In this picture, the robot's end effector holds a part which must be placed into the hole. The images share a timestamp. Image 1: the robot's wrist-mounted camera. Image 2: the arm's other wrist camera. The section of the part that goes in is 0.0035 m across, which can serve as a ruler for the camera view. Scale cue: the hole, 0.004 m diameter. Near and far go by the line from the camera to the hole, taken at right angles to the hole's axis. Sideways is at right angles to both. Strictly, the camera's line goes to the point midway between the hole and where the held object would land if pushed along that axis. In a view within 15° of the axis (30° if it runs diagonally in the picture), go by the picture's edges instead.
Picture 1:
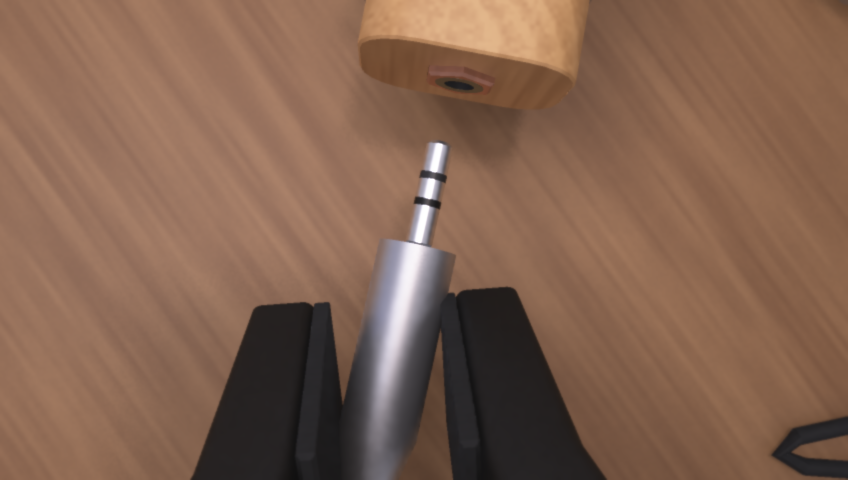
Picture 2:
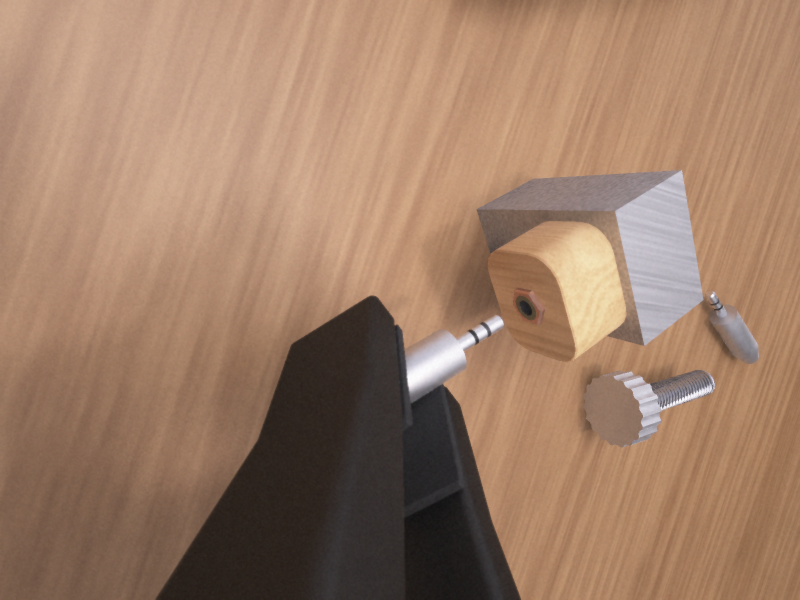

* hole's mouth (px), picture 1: [459, 85]
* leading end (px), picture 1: [440, 142]
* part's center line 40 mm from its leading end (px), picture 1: [374, 446]
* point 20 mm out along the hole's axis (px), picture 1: [432, 234]
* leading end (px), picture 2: [500, 320]
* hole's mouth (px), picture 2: [525, 307]
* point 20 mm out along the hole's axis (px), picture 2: [459, 351]
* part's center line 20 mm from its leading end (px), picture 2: [428, 363]
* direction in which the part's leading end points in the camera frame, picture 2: [0.82, -0.43, 0.38]
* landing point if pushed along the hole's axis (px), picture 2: [525, 304]
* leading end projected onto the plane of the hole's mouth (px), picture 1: [451, 83]
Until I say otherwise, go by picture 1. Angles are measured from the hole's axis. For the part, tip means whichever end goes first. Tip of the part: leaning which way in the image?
Right
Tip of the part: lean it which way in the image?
Left
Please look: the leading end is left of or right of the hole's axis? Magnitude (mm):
left, 1.1 mm
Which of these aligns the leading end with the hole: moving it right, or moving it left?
right
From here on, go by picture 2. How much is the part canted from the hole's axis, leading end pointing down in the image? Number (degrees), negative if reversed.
2
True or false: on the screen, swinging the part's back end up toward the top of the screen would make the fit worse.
True
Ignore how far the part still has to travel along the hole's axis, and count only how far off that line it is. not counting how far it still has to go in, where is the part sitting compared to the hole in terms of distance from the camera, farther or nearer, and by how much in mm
nearer, 0.8 mm
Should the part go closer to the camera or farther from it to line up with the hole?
Farther
